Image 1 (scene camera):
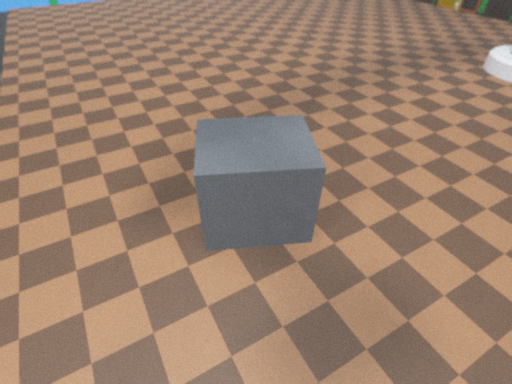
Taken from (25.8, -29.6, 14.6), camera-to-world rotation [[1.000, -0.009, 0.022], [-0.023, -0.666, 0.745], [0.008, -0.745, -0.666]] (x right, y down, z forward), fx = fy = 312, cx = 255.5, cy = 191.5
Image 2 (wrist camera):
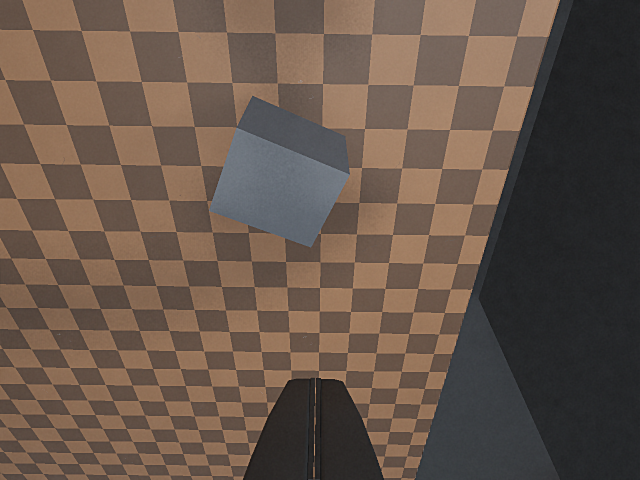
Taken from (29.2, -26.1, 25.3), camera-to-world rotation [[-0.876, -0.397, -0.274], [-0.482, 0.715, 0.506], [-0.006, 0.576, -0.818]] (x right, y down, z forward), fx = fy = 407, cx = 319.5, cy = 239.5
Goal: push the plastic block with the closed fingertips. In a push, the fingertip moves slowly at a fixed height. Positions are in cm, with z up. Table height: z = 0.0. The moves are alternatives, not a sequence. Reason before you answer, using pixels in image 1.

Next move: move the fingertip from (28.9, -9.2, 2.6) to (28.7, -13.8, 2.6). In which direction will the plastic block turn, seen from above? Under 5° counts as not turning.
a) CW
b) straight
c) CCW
Center of mass: (254, 181)
Path: (289, 129) to (294, 166)
Looking along the push, its line passes 2.5 cm left of the center of mass.
Pushing on the left turns it clockwise.
Answer: a

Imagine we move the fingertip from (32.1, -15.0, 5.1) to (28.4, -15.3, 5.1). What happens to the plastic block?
Center of mass: (254, 181)
Path: (360, 143) to (295, 147)
The line of the push goes through the center of mass.
That leaves almost no lever to turn it.
Answer: It slides along with almost no turn.
